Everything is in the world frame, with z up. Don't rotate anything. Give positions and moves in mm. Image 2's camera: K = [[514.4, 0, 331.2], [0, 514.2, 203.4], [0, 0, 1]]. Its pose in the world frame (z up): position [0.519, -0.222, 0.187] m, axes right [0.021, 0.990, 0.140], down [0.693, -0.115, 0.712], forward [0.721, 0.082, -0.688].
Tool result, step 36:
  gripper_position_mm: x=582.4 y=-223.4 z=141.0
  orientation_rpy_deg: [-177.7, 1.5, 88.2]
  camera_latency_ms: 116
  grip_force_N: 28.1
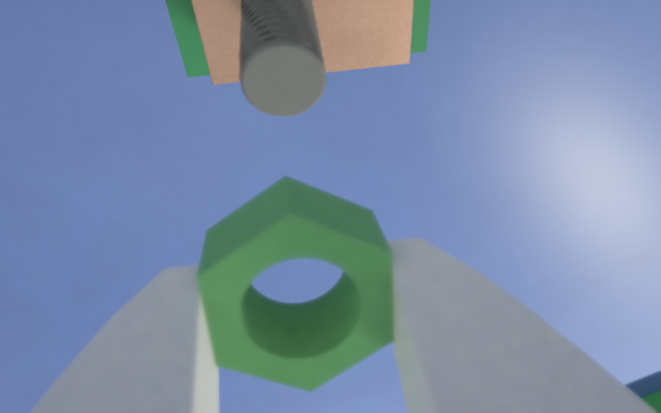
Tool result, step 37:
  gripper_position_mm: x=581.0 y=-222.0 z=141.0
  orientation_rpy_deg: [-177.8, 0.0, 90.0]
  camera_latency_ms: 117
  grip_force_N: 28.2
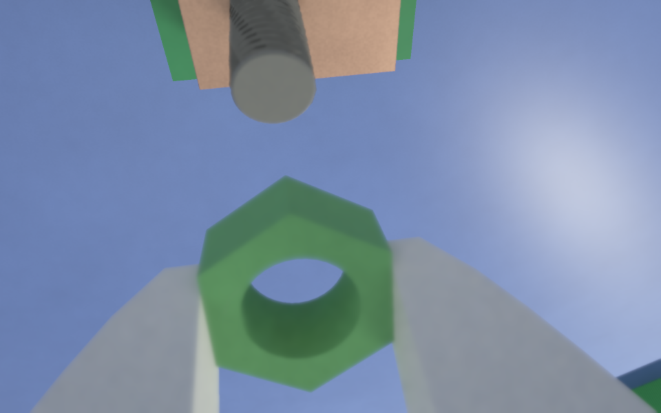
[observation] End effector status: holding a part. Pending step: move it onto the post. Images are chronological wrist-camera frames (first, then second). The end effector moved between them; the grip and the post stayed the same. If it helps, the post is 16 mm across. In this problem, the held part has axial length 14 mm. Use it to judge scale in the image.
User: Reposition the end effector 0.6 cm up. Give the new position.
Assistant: x=581.0 y=-222.0 z=147.0

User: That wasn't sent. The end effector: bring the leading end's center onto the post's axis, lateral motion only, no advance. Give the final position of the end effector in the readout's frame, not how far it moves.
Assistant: x=568.2 y=-222.3 z=141.0
